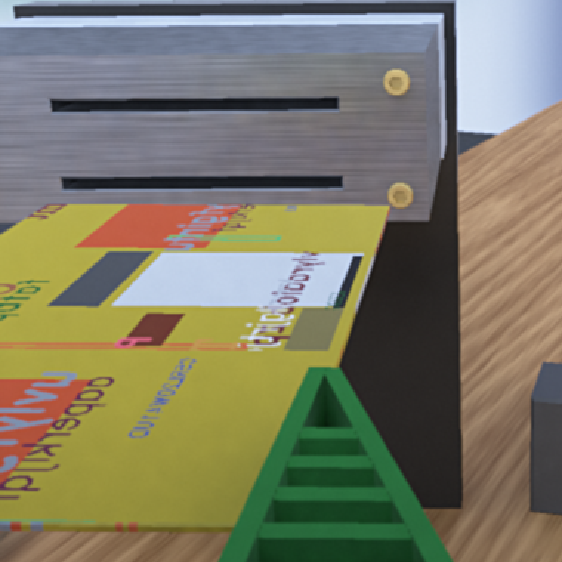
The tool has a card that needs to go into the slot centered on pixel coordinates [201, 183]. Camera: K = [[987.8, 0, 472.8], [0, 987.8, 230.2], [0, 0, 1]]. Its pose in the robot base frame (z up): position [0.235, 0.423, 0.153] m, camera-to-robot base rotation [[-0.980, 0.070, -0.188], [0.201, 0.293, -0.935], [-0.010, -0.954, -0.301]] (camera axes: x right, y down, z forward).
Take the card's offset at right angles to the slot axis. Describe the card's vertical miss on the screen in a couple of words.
Too far up
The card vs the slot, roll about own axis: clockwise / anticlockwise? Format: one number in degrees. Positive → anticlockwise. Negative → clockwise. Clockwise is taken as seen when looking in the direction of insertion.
-1
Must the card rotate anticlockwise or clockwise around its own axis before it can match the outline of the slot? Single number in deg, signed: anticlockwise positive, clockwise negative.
1
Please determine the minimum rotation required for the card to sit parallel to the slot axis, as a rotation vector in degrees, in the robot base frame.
[0, 0, 0]
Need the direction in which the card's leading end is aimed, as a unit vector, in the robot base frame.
[-0.21, -0.98, 0.00]
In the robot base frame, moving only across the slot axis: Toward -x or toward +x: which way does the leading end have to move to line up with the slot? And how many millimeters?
14 mm +x
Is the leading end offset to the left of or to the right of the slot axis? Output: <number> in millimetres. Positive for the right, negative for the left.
14
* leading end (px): [219, 207]
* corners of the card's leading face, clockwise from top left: [57, 203], [381, 204], [381, 210], [58, 209]
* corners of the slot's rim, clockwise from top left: [60, 178], [341, 176], [341, 188], [62, 190]
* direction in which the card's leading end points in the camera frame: [0.01, -0.30, 0.95]
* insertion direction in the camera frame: [0.01, -0.30, 0.95]
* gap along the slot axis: 39 mm
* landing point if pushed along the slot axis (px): [270, 151]
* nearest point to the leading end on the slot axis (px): [134, 245]
